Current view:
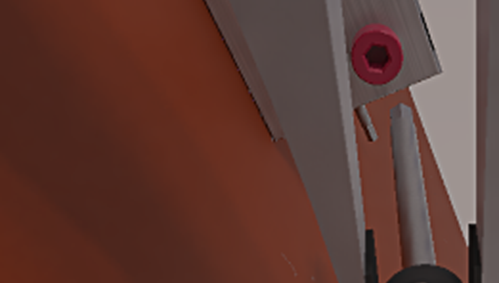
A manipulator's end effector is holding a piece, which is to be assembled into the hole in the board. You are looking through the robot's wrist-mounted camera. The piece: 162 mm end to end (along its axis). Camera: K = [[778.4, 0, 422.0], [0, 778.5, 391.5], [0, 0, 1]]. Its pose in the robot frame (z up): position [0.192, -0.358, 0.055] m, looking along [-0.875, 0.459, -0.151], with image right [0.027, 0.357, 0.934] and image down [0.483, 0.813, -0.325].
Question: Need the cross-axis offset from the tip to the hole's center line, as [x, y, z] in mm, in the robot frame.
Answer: [1.0, -7.3, -2.5]

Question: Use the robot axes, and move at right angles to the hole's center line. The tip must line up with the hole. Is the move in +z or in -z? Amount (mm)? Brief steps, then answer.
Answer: Move right ≈ -4.9 mm, along [-0.05, 0.35, 0.94]
Move down in the image ≈ -6.0 mm, along [-0.13, 0.93, -0.35]
z: -4.9 × 0.94 + -6.0 × -0.35 = -2.5 mm
So: -z, 2.5 mm

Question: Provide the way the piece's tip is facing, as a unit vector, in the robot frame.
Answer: [-0.98, -0.20, 0.04]

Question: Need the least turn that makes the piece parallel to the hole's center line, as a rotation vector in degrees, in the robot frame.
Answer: [0, -2, -4]

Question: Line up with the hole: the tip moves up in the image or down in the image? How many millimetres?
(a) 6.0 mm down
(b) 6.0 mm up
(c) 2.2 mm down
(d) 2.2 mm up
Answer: b

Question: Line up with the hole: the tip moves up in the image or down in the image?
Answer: up

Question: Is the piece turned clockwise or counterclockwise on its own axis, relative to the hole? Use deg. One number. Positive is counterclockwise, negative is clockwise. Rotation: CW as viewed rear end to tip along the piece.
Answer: -17

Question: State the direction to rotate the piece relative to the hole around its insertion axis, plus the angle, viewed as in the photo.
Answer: counterclockwise, 17°

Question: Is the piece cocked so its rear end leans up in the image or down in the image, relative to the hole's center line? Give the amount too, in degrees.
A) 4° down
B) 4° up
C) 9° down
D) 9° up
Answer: A

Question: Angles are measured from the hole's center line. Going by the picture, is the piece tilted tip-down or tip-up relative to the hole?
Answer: tip-up

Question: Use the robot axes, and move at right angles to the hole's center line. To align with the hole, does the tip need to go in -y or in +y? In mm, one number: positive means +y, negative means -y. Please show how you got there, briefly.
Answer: Move right ≈ -4.9 mm, along [-0.05, 0.35, 0.94]
Move down in the image ≈ -6.0 mm, along [-0.13, 0.93, -0.35]
y: -4.9 × 0.35 + -6.0 × 0.93 = -7.3 mm
So: -7.3
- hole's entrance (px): [377, 58]
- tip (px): [400, 114]
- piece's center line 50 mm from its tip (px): [411, 206]
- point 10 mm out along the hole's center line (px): [378, 67]

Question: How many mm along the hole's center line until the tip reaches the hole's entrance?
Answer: Unclear from nearly end-on: roughly 11 to 36 mm. A look from the side would settle it.
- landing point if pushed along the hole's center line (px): [394, 80]
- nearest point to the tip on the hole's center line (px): [380, 90]
